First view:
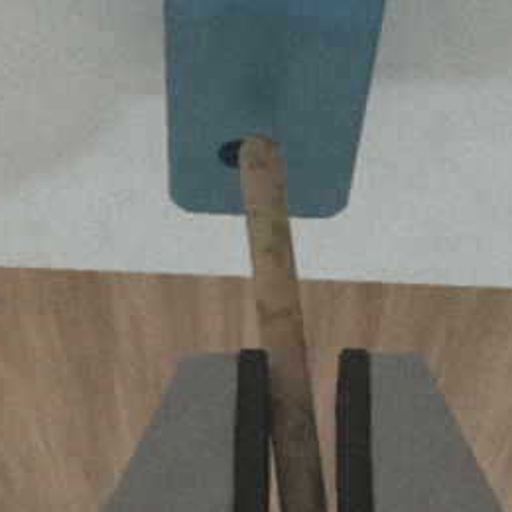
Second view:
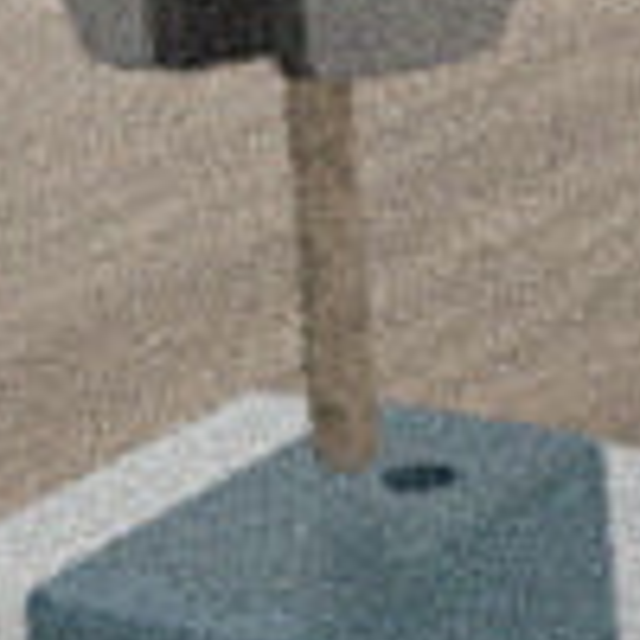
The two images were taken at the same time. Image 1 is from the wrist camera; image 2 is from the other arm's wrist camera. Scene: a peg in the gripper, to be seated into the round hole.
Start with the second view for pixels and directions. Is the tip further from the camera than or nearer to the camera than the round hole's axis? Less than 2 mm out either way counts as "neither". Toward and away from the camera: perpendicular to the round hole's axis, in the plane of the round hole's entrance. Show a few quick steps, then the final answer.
The second view: tip at [347, 473], round hole at [418, 477]
The first view: tip at [257, 137], round hole at [241, 154]
Let g be the gap along the axis, d the offset away from the second view's camera, and s the offset to the right in the second view
s ≈ -4.1 mm
In the second view it looks 0.5 mm out along the axis: 0.94 g + 0.35 d = 0.5
In the first view it looks 1.5 mm across the axis (right is positive): 0.56 d - 0.83 s = 1.5
Solving: g = 1.8 mm, d = -3.4 mm
=> nearer

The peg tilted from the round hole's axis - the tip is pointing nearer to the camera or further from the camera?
nearer

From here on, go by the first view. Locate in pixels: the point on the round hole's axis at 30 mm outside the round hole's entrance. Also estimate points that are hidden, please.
[231, 433]

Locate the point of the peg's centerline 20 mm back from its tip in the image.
[282, 339]

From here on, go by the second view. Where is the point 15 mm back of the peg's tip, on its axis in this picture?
[327, 212]

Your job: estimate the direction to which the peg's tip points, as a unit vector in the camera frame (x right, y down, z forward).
[0.07, 0.99, -0.12]

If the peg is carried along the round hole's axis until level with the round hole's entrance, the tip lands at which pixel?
[350, 503]

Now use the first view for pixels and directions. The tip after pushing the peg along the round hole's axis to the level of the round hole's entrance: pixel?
[258, 122]

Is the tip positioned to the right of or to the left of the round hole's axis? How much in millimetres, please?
1.5 mm right

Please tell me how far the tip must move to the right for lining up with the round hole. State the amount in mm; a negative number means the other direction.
-1.5
